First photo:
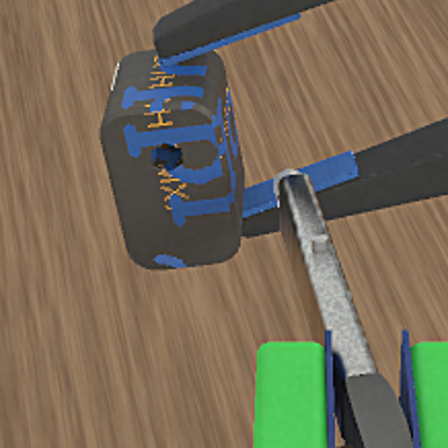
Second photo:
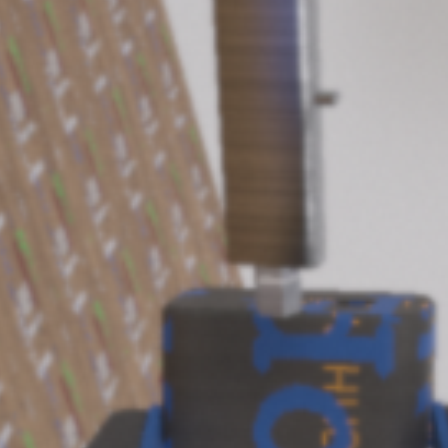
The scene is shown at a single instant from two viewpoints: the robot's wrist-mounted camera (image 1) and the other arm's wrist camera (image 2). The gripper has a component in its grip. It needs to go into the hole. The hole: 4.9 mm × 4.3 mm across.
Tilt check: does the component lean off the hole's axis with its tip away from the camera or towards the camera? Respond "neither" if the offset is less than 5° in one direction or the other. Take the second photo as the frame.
Away
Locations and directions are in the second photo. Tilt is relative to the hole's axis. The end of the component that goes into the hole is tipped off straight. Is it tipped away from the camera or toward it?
away
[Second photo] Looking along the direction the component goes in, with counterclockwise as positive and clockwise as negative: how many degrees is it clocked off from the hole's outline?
-8°
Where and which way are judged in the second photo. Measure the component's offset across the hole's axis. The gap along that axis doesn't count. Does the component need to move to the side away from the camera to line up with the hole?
Yes
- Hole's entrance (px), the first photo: [167, 158]
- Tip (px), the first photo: [287, 181]
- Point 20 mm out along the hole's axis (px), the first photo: [151, 254]
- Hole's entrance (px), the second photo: [353, 302]
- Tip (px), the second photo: [278, 309]
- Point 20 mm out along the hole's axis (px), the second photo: [356, 110]
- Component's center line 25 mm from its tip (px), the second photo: [267, 50]
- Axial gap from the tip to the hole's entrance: 1.6 mm
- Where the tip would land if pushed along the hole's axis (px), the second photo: [278, 325]
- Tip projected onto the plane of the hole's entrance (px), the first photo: [287, 174]
